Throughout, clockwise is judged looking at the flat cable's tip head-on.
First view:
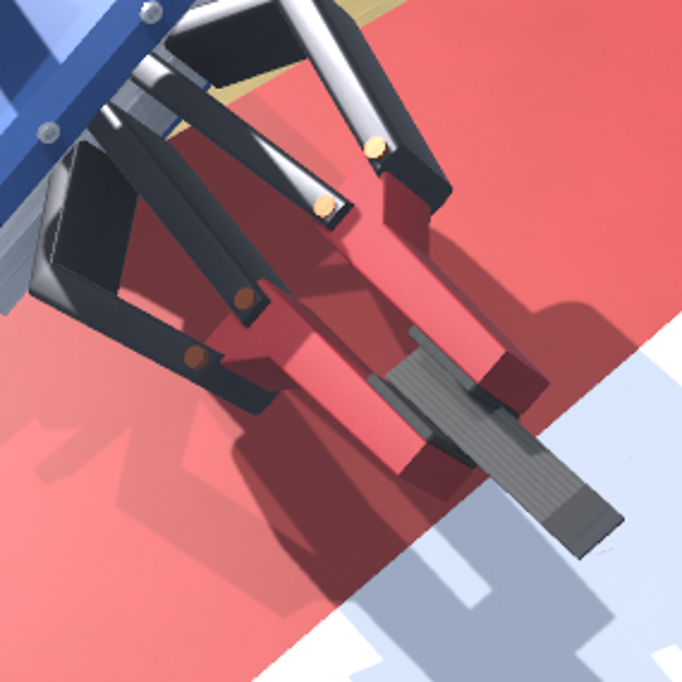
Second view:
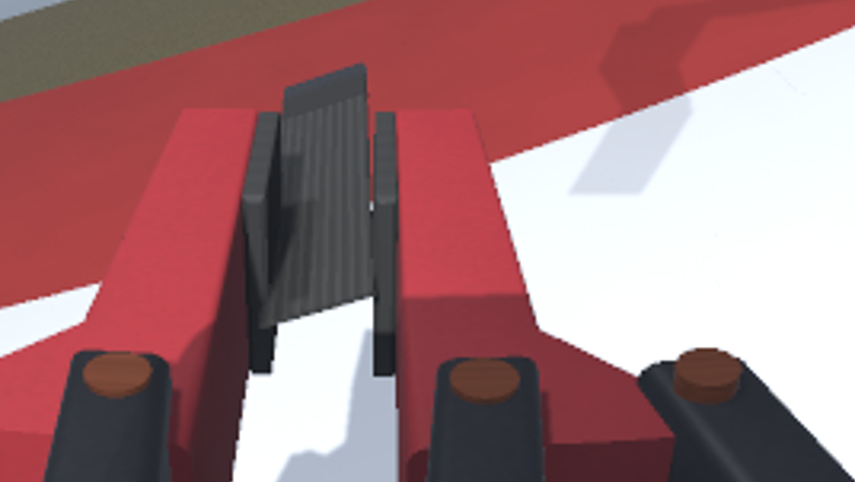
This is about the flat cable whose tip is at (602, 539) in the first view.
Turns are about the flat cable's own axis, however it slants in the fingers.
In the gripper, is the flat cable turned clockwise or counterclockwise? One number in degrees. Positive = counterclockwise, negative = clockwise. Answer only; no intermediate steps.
-20
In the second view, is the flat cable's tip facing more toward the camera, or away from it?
away
